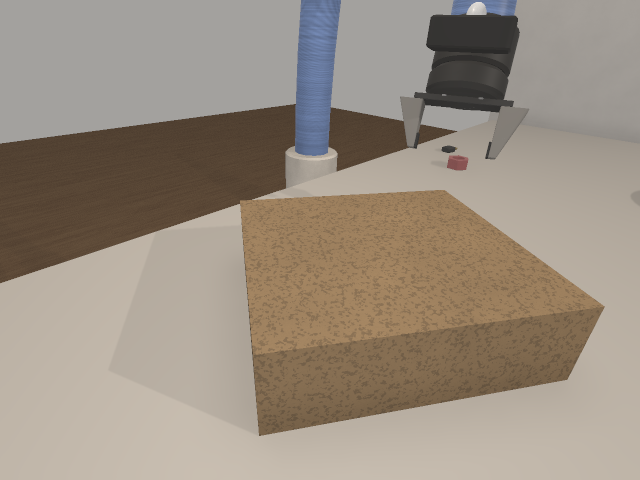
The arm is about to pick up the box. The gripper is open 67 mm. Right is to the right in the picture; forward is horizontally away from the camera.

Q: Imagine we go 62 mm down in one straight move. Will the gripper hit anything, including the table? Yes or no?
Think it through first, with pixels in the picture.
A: Path of the gripper's tip: (449, 152) to (437, 209)
Height above the table: 97 mm to 35 mm
Nothing is in the way.
Answer: No
